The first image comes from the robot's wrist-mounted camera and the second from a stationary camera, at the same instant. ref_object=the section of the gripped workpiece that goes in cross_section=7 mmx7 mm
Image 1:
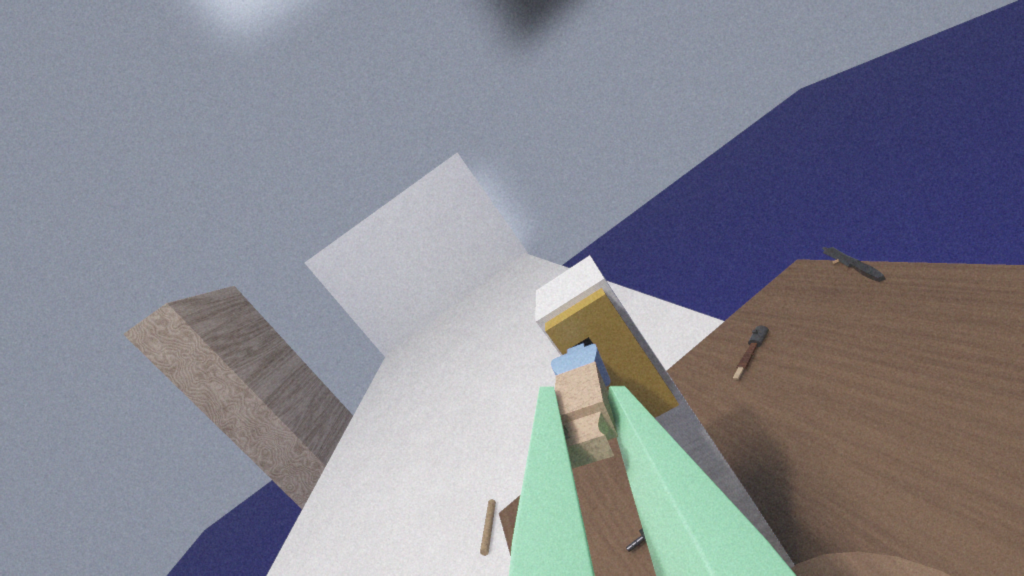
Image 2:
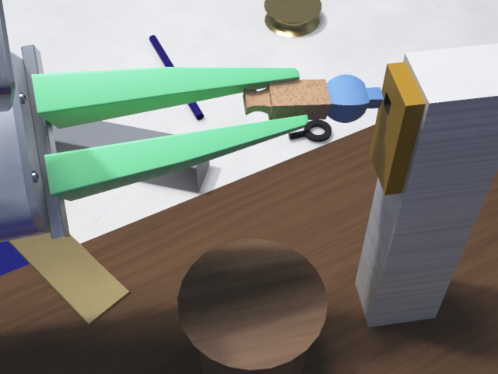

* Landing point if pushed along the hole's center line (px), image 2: (386, 97)
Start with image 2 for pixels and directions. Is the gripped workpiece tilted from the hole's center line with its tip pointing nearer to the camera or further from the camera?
Further
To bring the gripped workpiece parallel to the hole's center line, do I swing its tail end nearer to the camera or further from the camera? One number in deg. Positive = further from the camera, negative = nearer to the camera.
3
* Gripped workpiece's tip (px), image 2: (380, 97)
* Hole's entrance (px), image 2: (387, 103)
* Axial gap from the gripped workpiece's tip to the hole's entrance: 3 mm
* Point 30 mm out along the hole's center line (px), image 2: (324, 110)
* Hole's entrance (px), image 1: (585, 349)
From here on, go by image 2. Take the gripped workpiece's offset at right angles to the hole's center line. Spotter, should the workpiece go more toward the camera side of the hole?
Yes
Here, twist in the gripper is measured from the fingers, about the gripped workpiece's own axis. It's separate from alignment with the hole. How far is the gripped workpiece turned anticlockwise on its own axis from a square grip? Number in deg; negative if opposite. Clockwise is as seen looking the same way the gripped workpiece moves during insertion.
24
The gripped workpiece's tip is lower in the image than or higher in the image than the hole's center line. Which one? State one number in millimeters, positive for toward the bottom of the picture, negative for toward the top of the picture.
-3
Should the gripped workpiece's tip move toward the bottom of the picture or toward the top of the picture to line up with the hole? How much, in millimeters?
Down, 3 mm
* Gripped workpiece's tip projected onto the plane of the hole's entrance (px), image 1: (577, 350)
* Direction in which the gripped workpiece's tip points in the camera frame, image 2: [0.99, -0.05, 0.15]
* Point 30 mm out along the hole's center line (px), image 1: (596, 388)
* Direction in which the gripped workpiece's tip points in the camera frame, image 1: [0.12, -0.23, 0.97]
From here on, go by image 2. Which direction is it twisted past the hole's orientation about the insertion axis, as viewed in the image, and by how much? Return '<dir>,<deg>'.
clockwise,11
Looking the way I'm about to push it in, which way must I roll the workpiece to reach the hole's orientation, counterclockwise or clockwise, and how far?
Counterclockwise, 11°.
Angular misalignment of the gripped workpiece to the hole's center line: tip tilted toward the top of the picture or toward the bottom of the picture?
Down
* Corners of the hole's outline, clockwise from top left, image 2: (386, 91), (391, 103), (388, 115), (383, 104)
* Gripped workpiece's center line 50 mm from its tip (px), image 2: (275, 100)
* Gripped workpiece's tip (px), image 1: (578, 353)
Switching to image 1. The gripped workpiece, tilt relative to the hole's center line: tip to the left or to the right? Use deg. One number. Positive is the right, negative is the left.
3
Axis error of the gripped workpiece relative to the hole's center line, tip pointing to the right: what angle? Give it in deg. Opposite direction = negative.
3
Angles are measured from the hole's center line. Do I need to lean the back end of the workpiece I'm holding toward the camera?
No.
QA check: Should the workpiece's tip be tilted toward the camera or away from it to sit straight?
The tip should be tilted 5° toward the camera.
